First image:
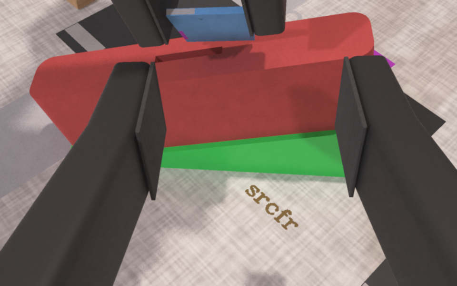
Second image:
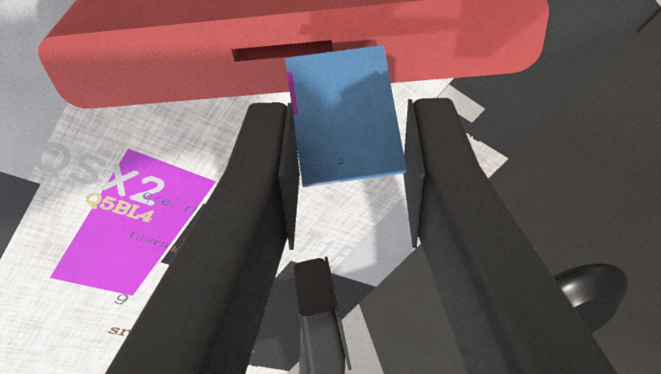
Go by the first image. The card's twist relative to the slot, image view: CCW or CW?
CW
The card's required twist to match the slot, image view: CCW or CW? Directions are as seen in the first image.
CCW
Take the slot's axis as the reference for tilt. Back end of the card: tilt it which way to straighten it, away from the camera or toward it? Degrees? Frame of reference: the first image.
Away from the camera, 33°
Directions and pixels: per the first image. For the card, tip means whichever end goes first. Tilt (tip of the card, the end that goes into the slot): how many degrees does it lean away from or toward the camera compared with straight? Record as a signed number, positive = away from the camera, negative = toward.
33°
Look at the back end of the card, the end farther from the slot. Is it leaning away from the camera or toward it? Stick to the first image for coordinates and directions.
Toward it
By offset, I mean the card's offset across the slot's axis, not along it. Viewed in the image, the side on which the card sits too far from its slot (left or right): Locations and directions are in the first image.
Right
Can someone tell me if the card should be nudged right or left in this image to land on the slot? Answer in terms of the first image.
It should be nudged left.
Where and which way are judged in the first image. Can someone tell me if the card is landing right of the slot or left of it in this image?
It's landing right of it.
